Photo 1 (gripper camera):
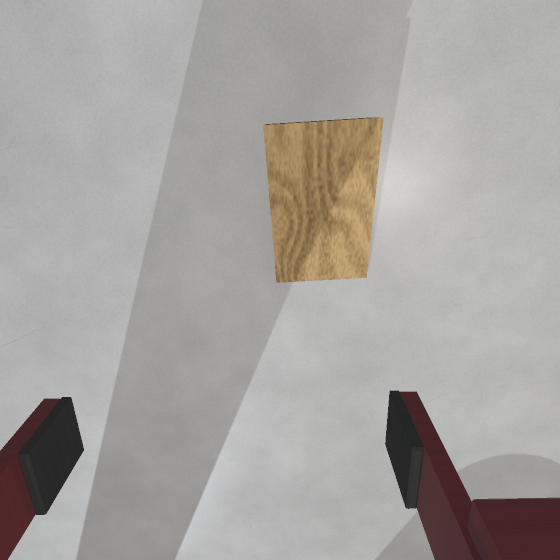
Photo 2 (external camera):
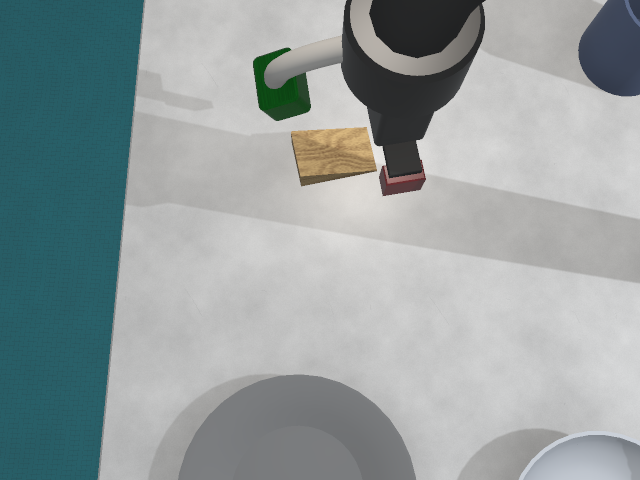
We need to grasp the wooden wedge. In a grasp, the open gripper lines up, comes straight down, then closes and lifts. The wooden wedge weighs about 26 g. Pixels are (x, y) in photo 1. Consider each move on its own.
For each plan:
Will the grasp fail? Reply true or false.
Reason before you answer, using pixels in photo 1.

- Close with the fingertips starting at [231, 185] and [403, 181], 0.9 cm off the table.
Way in: clear.
The fingers overlap it by 1.3 cm from their tips.
Width at the pads: 4.0 cm
Once gripped, the pads press on it head-on.
Weight: about 26 g
Center of mass: [320, 186], 0.1 cm horizontally from the middle of where it's gripped
The pads can hold that.
Answer: false

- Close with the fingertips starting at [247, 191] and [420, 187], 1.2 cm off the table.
Way in: clear.
The fingers overlap it by 1.0 cm from their tips.
Width at the pads: 4.0 cm
Once gripped, the pads press on it head-on.
Weight: about 26 g
Center of mass: [320, 186], 0.1 cm horizontally from the middle of where it's gripped
The pads can hold that.
Answer: false

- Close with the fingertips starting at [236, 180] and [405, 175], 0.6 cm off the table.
Way in: clear.
The fingers overlap it by 1.7 cm from their tips.
Width at the pads: 4.0 cm
Once gripped, the pads press on it head-on.
Weight: about 26 g
Center of mass: [320, 186], 0.3 cm horizontally from the middle of where it's gripped
The pads can hold that.
Answer: false

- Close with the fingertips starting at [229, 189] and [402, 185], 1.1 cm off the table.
Way in: clear.
The fingers overlap it by 1.1 cm from their tips.
Width at the pads: 4.0 cm
Once gripped, the pads press on it head-on.
Weight: about 26 g
Center of mass: [320, 186], 0.0 cm horizontally from the middle of where it's gripped
The pads can hold that.
Answer: false
